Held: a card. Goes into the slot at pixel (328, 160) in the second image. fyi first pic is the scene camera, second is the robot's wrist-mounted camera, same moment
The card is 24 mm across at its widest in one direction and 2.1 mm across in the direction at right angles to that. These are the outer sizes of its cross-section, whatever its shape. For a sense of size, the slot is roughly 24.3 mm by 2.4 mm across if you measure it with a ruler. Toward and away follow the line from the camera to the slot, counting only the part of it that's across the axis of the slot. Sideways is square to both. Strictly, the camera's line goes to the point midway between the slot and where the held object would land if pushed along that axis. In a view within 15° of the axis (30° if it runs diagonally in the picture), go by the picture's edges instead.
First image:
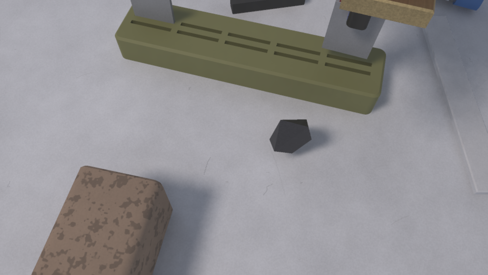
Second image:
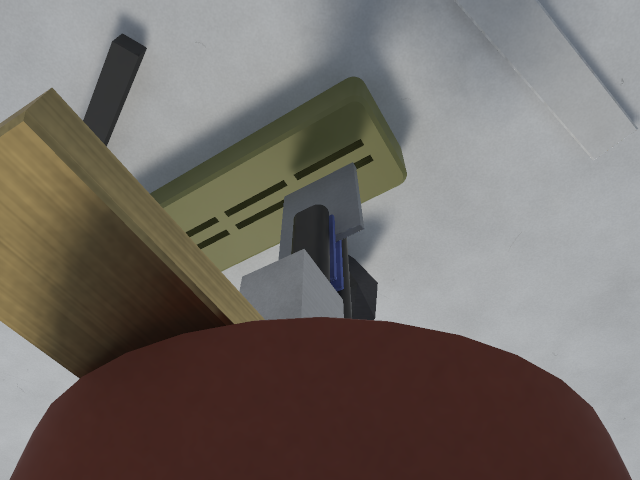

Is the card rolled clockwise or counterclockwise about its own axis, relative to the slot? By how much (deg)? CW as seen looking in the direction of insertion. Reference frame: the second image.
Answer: 2° clockwise

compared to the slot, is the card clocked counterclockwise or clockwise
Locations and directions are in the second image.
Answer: clockwise

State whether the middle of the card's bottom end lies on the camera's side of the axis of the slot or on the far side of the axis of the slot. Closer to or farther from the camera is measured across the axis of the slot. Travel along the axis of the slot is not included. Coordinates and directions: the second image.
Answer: Far side

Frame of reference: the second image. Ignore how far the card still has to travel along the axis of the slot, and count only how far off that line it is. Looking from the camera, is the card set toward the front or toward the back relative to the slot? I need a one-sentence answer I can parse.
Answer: It is set toward the back.

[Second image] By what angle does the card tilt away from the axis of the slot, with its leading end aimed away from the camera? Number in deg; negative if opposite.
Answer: 0
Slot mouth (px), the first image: [349, 60]
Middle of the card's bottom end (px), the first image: [344, 52]
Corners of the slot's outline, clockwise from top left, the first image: [327, 53], [372, 63], [371, 66], [326, 57]
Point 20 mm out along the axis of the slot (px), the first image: [358, 33]
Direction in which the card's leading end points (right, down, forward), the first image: [-0.03, 0.47, 0.88]
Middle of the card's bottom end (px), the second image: [319, 182]
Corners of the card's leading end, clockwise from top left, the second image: [284, 196], [352, 161], [356, 167], [287, 201]
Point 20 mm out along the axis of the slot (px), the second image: [327, 193]
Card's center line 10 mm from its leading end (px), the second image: [319, 199]
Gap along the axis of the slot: 7.2 mm
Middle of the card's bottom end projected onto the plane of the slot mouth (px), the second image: [320, 170]
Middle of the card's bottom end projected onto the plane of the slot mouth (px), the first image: [341, 61]
